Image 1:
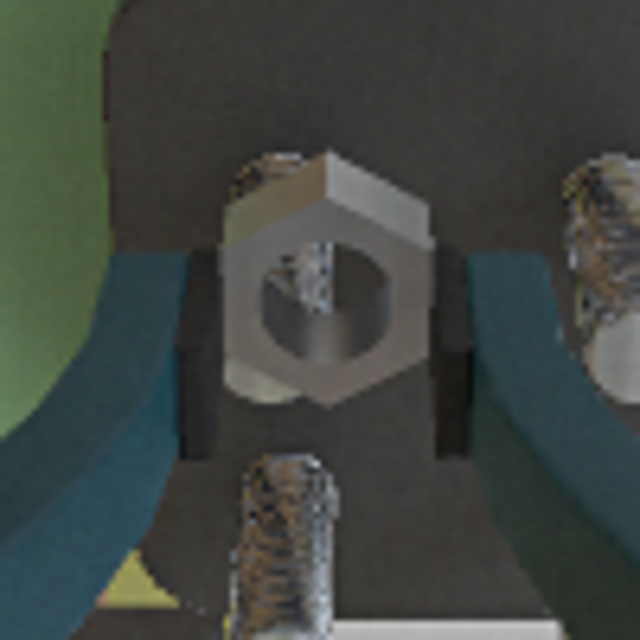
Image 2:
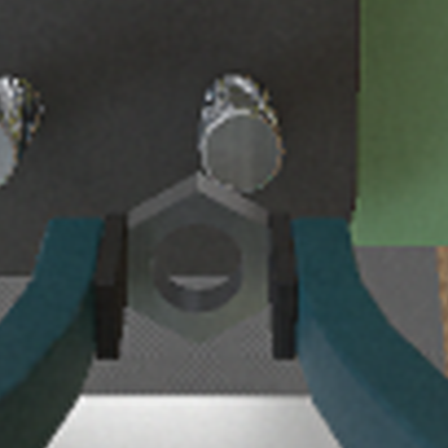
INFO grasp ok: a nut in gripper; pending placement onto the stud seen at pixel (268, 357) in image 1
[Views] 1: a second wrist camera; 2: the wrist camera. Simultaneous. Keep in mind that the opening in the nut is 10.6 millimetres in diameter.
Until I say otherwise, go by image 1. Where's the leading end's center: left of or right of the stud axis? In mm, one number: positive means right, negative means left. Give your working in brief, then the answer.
Leading end at x=328, y=254, stud at x=268, y=357
Gap along the axis ≈ 2.0 mm
Pushed straight on, it lands at x=328, y=242
Its miss has a component of 52.2 px right
Scale that way ≈ 12.05 px/mm
Offset = 52.2 / 12.05 = 4.3 mm
=> 4.3
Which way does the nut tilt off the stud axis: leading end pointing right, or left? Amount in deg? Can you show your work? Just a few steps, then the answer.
Leading end at x=328, y=254
10 mm back along its center line: x=326, y=313
If it were straight, that would be at x=325, y=317
The difference has a component of 0.7 px right
At about 13.03 px/mm, that's 0.7 / 13.03 = 0.1 mm
Its tail end leans asin(0.1 / 10) = 1° that way, so its leading end points left
=> 1 degree left
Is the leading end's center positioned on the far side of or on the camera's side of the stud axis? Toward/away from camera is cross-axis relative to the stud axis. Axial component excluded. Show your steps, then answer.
Leading end at x=328, y=254, stud at x=268, y=357
Gap along the axis ≈ 2.0 mm
Pushed straight on, it lands at x=328, y=242
Its miss has a component of 118.5 px towards the camera
Scale that way ≈ 10.42 px/mm
Offset = 118.5 / 10.42 = 11.4 mm
=> camera's side
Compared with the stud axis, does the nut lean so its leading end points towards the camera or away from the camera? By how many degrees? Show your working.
If it were straight, the nut would be seen about 29° from end-on
It's seen about 27° from end-on
Its tail end leans 29 - 27 = 2° towards the camera, so its leading end points away from the camera
=> 2 degrees away
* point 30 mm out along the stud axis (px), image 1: x=250, y=573
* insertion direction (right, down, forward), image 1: [0.01, -0.50, 0.86]
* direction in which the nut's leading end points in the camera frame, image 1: [0.00, -0.47, 0.88]
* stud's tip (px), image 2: x=242, y=152
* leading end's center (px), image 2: x=198, y=247
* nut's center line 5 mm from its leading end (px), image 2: x=198, y=259
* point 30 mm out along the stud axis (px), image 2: x=249, y=213
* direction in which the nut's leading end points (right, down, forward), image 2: [0.00, -0.30, 0.95]
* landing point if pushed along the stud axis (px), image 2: x=198, y=242
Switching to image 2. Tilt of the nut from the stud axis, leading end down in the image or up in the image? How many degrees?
2 degrees up
